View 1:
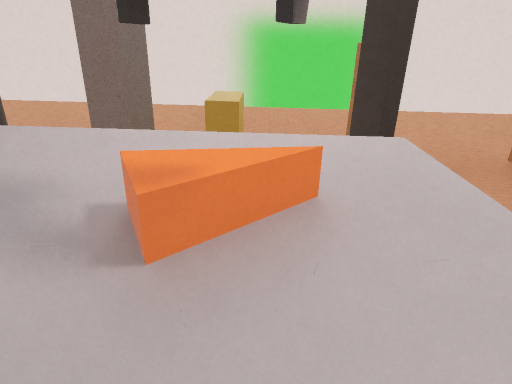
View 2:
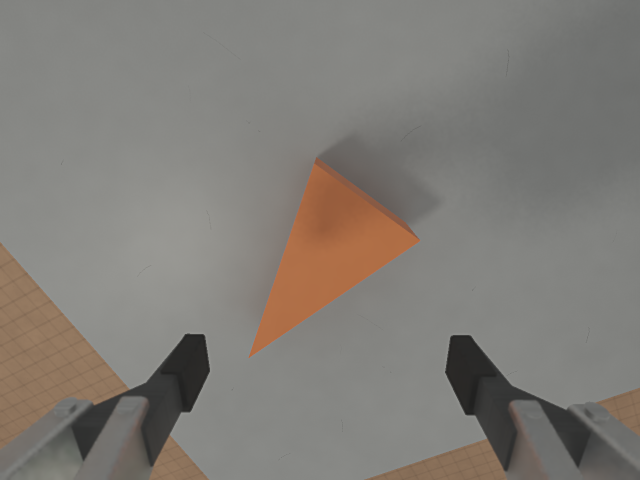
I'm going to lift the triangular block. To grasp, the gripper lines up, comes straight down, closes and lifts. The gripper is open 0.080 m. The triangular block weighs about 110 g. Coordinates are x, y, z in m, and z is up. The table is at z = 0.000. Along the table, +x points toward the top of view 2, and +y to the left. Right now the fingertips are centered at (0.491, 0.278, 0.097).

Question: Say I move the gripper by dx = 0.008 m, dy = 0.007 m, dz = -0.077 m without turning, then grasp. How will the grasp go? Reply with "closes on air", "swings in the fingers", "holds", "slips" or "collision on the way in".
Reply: collision on the way in
